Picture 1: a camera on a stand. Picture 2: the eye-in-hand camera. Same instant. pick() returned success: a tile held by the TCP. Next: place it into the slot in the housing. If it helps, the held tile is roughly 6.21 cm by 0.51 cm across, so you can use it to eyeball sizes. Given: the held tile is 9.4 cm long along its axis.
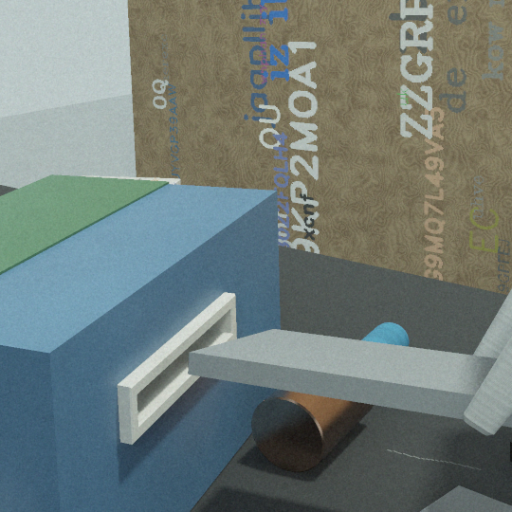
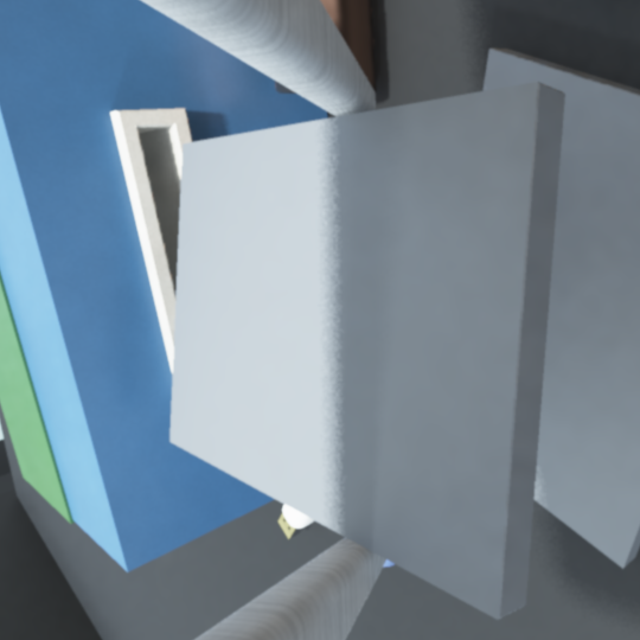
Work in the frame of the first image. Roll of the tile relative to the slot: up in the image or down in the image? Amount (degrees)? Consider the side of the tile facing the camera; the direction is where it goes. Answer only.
Up, 15°
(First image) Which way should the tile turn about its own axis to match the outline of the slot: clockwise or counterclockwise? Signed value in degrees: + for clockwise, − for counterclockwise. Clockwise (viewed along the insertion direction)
-15
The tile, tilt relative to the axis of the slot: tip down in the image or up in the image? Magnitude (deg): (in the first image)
0°
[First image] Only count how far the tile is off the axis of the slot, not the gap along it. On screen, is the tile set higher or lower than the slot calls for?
higher
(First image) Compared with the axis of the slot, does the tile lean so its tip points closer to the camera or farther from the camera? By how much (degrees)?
0°
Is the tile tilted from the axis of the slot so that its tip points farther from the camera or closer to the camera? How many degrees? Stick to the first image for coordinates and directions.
0°
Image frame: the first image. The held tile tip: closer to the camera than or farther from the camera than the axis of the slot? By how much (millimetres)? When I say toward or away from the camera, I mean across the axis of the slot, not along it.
Closer, 6 mm
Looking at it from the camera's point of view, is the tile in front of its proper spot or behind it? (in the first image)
front
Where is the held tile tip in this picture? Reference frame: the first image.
[234, 349]
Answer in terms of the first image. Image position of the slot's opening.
[190, 361]
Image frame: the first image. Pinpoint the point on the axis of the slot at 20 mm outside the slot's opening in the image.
[262, 372]
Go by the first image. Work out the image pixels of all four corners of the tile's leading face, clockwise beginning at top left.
[188, 351], [272, 328], [271, 346], [187, 374]
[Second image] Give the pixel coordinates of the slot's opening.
[188, 270]
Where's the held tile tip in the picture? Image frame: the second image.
[188, 295]
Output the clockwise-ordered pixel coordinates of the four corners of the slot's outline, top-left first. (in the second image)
[138, 127], [173, 125], [231, 395], [201, 406]
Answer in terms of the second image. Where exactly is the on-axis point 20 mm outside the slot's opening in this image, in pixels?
[228, 275]
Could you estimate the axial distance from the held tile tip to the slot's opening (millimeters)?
14 mm
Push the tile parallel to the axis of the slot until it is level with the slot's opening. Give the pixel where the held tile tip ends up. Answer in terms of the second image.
[161, 290]
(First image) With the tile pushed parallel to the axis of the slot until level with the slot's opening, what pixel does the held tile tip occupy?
[184, 341]
